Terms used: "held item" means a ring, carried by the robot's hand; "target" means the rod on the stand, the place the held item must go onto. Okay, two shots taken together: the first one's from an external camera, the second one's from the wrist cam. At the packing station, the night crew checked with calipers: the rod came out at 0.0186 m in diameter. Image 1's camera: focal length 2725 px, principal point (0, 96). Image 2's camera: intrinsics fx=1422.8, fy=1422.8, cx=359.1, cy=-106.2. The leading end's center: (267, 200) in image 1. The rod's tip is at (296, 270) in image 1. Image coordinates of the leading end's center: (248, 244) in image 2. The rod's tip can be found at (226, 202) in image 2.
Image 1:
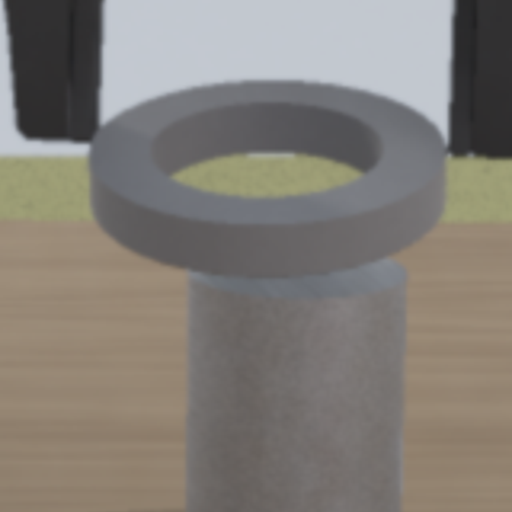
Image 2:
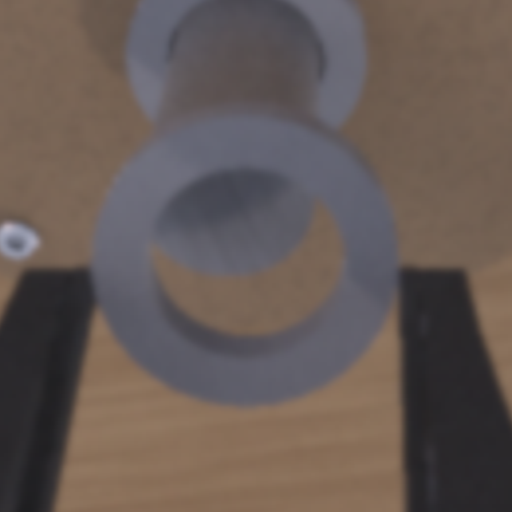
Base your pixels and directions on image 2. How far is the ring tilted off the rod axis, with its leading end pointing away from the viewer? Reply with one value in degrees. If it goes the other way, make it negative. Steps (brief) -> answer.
If it were straight, the ring would be seen about 35° from end-on
It's seen about 23° from end-on
Its back end leans 35 - 23 = 12° toward the viewer, so its leading end points away from the viewer
Final answer: 12
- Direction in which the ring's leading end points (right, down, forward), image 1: [0.05, 0.92, 0.38]
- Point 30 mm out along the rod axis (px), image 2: (197, 399)
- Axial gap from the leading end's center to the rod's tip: 5.7 mm
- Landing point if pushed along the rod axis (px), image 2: (252, 212)
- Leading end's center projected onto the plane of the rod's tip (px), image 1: (266, 265)
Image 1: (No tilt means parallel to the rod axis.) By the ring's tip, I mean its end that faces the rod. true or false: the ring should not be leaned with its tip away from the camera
true
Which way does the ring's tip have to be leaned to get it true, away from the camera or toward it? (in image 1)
Toward
